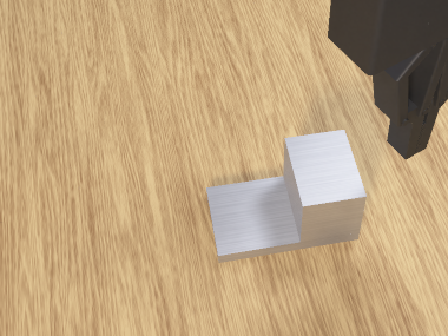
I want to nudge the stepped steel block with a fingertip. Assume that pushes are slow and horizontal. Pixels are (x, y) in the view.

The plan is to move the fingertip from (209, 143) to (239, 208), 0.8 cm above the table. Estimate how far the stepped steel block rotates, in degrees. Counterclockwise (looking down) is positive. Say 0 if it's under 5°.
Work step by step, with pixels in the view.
In the view, it goes mostly down.
The center of mass is at (308, 195). Projected to the push's height, it's at (307, 207).
The push's line passes left of the center of mass.
Pushing down, left of the center of mass, turns it counterclockwise.
Answer: 25
